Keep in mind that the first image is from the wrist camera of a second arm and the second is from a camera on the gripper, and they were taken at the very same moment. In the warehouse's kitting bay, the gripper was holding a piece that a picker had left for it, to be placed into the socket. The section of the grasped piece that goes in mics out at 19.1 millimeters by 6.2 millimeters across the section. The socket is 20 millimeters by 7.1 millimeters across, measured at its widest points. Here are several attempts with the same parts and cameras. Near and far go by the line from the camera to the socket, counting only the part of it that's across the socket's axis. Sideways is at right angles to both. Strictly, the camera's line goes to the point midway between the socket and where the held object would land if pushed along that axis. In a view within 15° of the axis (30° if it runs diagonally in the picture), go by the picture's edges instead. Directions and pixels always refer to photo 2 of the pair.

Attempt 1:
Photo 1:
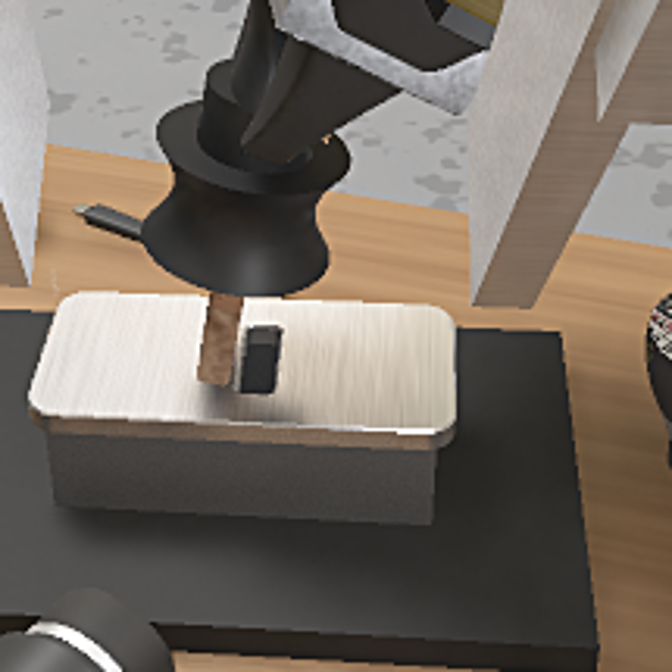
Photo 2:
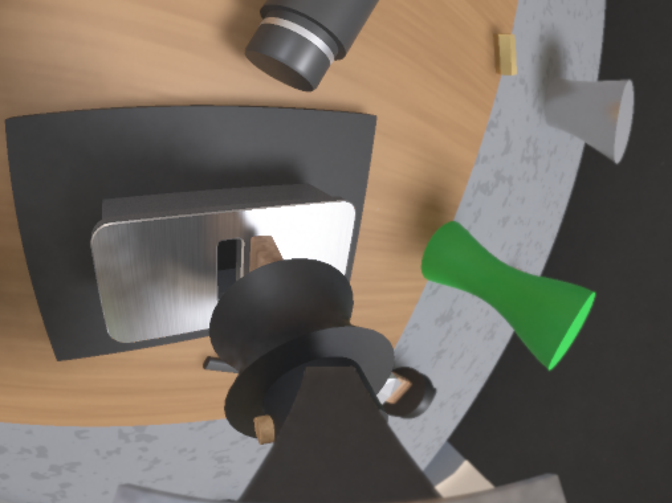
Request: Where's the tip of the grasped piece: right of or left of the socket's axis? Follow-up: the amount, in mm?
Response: Right, 8 mm
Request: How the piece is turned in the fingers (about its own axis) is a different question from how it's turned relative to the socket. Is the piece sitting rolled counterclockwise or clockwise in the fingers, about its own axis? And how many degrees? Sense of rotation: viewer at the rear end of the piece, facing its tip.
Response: Clockwise, 8°
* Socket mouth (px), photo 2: [229, 271]
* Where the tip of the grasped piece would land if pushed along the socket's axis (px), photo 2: [256, 259]
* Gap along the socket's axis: 2 mm

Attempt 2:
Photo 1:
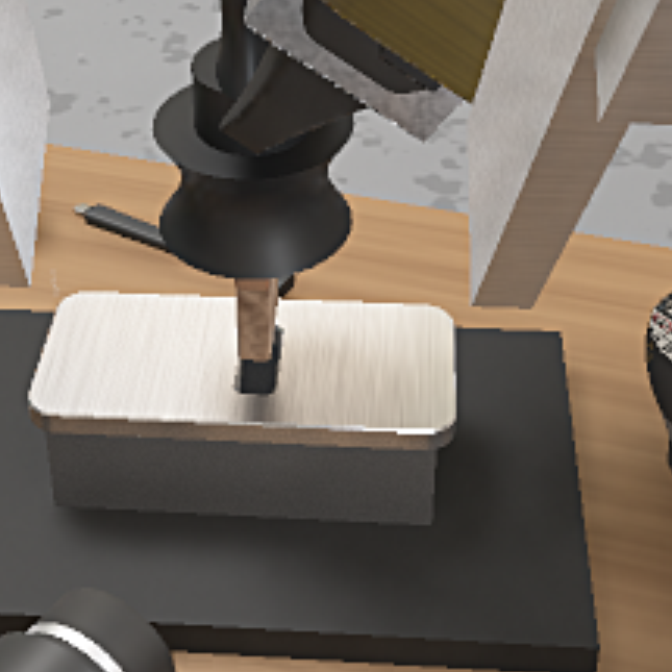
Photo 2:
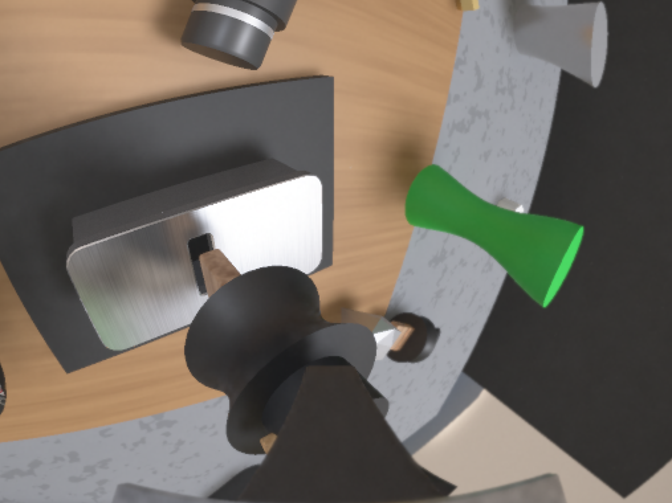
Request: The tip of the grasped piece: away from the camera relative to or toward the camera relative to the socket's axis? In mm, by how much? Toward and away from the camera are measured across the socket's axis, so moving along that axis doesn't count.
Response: 0 mm
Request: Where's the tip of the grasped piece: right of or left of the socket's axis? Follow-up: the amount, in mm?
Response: 0 mm
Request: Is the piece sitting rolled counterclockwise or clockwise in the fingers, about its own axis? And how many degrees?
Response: 0°
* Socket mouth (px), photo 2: [205, 266]
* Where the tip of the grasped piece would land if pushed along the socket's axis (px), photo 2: [205, 266]
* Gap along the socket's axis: 7 mm
